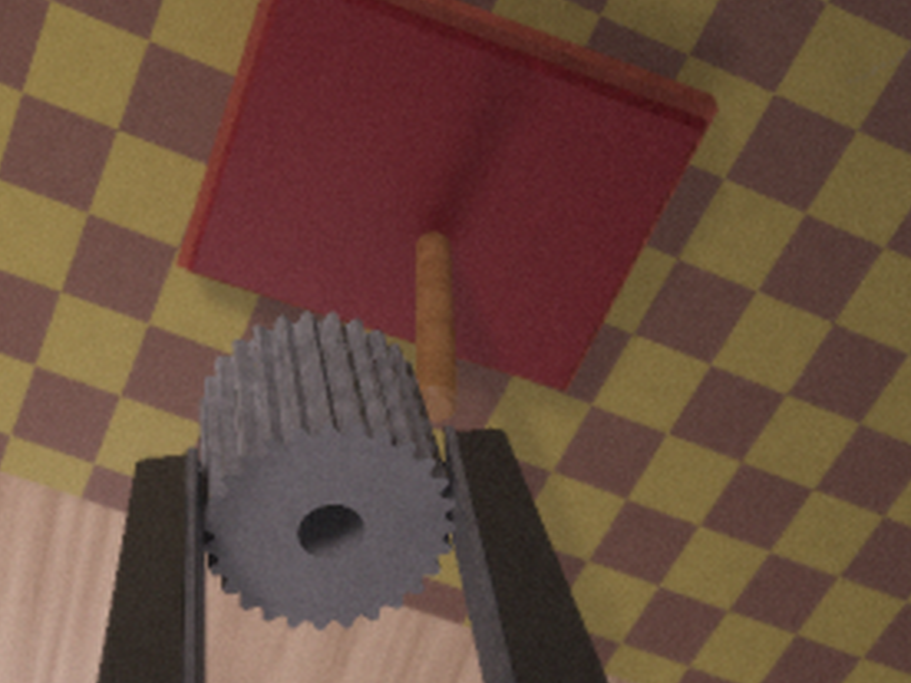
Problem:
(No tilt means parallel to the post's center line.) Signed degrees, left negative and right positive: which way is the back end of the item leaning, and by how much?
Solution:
+9°
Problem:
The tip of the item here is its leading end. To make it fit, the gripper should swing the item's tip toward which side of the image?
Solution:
Right
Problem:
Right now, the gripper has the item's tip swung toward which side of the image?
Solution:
Left
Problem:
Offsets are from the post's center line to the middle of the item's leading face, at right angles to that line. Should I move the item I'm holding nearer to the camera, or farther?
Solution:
I should move it farther.
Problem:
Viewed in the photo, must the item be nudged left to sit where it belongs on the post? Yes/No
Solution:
No
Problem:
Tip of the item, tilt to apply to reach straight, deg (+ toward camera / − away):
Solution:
4°
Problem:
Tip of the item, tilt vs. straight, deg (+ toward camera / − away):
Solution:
-4°
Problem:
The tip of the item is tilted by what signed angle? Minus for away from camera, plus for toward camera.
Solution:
-4°
